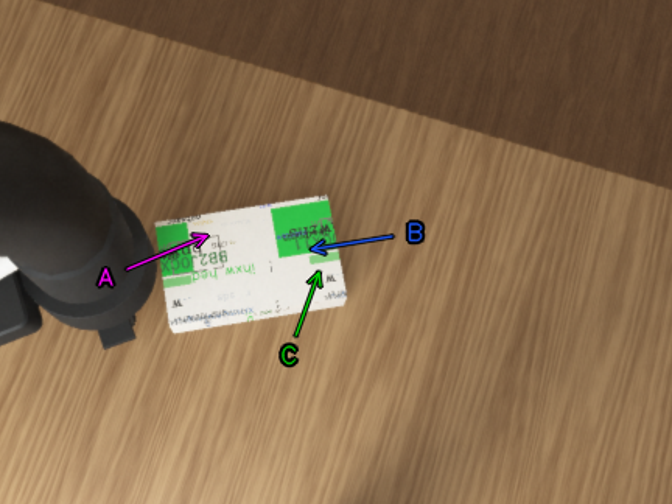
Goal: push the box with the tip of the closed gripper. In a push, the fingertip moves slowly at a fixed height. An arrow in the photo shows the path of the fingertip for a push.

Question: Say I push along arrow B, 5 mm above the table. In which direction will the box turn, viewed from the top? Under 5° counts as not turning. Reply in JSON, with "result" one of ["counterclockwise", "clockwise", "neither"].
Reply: {"result": "neither"}
